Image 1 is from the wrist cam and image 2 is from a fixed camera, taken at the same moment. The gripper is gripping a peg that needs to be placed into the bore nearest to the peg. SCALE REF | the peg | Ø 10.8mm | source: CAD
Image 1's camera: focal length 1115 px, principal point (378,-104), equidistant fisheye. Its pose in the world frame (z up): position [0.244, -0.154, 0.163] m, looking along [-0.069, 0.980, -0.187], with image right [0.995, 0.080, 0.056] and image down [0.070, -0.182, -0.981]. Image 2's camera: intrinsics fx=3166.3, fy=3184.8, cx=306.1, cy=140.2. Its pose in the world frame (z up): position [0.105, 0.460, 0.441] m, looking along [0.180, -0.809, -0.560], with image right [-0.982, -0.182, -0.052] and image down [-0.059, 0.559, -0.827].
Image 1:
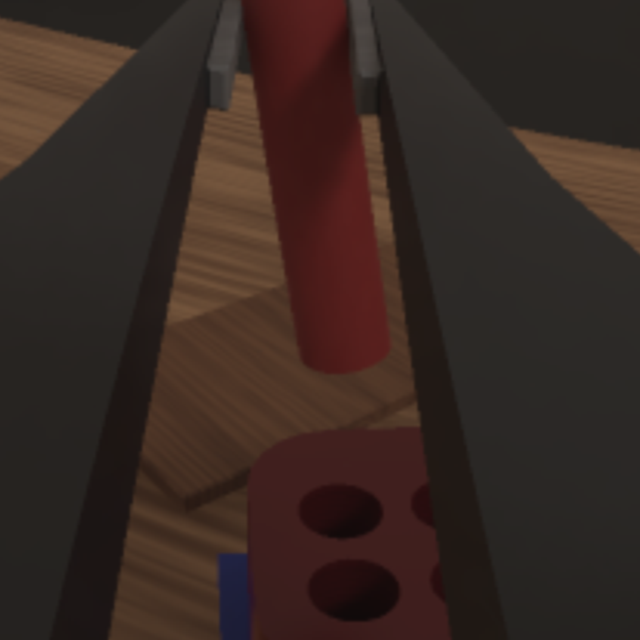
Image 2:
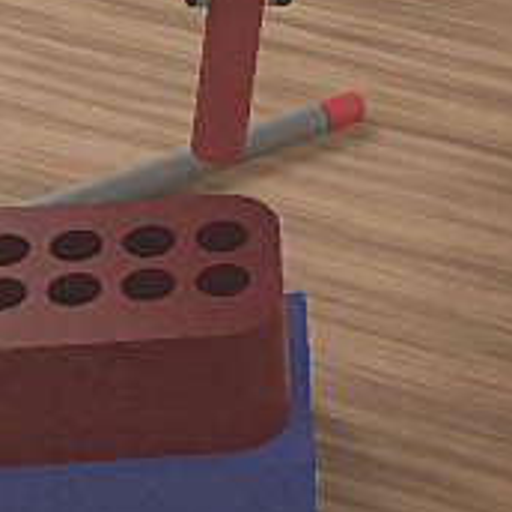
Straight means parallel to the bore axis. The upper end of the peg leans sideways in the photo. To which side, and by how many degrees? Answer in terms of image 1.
Left, 10°

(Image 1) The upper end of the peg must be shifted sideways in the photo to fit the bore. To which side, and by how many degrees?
Right, 10°

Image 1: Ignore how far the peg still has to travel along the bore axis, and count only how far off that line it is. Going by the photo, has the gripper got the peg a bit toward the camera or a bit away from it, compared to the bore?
A bit toward the camera, 4 mm.

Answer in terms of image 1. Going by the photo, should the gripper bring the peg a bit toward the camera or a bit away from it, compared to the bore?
A bit away from the camera, 4 mm.

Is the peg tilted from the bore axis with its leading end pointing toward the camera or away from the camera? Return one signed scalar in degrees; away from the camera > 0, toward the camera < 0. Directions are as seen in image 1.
-1

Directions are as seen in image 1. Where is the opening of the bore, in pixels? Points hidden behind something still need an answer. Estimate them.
(340,510)

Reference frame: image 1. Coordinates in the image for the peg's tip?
(345,348)

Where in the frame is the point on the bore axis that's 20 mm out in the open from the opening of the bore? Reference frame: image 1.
(346,394)

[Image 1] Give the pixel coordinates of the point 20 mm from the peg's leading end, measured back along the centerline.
(321,197)

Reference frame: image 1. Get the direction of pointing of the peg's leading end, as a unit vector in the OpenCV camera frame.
[0.12, 0.98, 0.16]

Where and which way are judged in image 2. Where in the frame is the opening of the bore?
(222,280)

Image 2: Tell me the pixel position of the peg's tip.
(217,148)

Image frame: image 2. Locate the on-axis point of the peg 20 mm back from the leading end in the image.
(228,66)

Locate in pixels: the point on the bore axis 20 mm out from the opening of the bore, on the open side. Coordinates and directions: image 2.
(215,199)

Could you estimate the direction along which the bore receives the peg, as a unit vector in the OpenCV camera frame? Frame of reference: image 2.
[0.05, 0.83, 0.56]

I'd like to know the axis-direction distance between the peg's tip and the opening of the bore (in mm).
30 mm

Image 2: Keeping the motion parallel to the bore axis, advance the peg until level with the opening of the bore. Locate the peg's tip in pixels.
(227,269)

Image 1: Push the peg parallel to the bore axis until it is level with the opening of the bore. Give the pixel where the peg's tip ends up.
(335,528)

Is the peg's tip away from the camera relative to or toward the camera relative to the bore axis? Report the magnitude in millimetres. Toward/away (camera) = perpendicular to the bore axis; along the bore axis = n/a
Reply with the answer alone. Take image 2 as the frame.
away, 4 mm
